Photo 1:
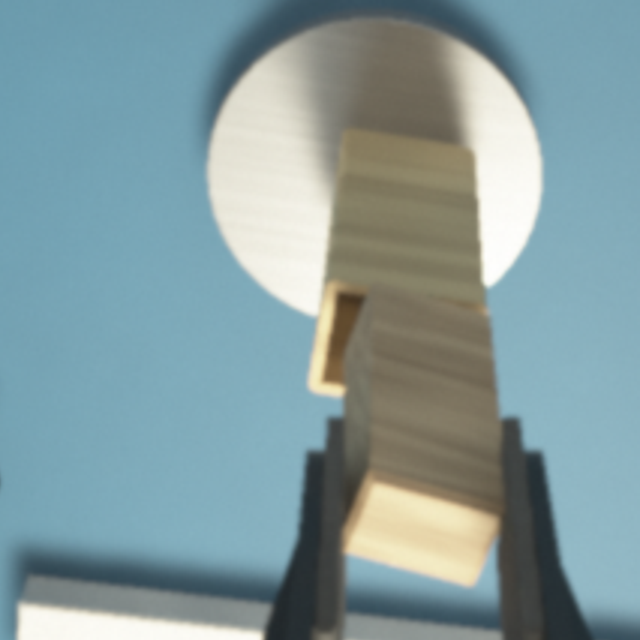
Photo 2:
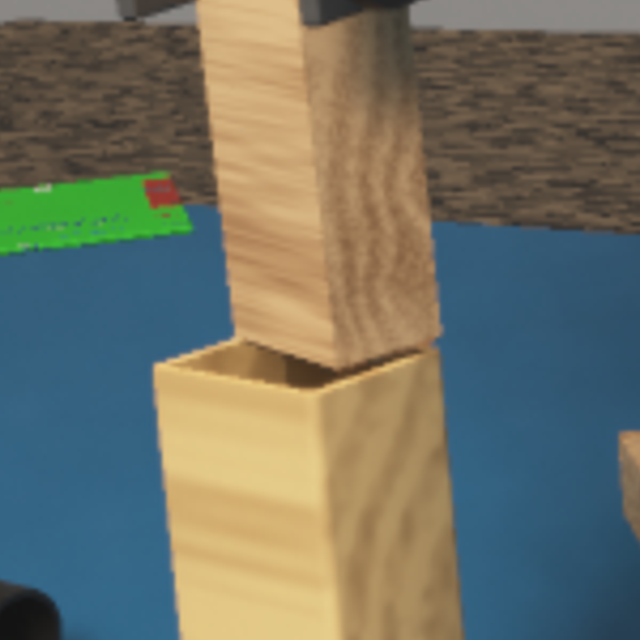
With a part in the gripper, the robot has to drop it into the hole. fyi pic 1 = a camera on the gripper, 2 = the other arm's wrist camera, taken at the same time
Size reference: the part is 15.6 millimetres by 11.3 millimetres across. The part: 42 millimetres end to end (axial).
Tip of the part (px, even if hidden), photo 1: (417, 330)
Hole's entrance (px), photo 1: (397, 348)
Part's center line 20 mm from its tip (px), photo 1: (419, 419)
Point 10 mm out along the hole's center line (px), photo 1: (396, 388)
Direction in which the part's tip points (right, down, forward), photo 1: [0.00, -0.52, 0.86]
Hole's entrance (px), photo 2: (295, 358)
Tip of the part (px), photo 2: (338, 345)
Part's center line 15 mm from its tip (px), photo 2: (320, 181)
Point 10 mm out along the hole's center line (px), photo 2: (285, 247)
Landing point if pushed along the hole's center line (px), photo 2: (338, 351)
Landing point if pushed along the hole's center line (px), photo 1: (417, 328)

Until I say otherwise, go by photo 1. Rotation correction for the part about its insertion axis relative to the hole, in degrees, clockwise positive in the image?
-9

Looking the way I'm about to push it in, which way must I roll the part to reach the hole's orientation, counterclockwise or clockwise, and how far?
Counterclockwise, 9°.

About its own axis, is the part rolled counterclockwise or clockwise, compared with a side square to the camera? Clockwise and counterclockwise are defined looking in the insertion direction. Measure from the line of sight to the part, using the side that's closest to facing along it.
Clockwise

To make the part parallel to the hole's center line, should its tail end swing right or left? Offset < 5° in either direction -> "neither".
neither

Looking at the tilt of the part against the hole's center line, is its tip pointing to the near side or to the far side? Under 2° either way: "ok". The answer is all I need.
Near side

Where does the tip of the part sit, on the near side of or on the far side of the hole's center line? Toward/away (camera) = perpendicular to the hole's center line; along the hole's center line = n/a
Near side

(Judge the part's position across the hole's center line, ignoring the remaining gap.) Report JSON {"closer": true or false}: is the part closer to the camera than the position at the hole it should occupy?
{"closer": true}

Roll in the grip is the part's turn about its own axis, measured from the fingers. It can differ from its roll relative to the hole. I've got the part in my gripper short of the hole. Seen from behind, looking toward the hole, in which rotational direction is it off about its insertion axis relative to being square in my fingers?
Clockwise

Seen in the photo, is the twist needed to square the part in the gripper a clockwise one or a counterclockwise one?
It's a counterclockwise twist.

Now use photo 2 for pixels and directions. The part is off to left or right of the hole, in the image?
Right

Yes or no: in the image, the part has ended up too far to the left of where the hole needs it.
No
